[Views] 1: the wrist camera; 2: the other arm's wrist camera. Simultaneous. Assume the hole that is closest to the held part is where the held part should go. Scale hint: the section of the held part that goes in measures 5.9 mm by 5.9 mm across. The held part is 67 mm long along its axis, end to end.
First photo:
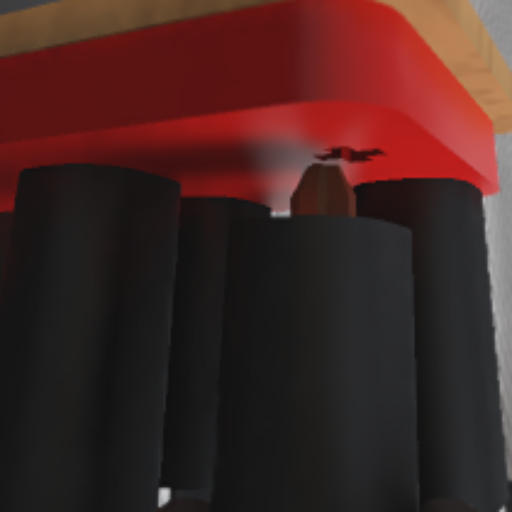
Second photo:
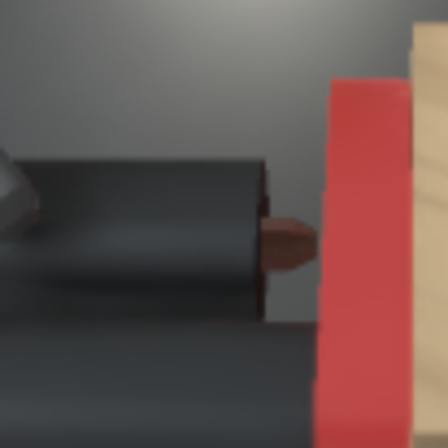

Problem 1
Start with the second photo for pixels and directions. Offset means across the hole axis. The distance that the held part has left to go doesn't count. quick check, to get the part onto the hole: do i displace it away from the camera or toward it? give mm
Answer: toward the camera, 2 mm

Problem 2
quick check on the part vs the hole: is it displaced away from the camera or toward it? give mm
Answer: away from the camera, 2 mm

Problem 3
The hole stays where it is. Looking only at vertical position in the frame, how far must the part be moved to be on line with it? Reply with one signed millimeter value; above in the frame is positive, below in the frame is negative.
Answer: +1 mm

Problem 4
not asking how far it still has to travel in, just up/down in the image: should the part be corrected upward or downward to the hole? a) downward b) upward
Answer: b

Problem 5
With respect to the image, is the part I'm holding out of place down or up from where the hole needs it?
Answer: down
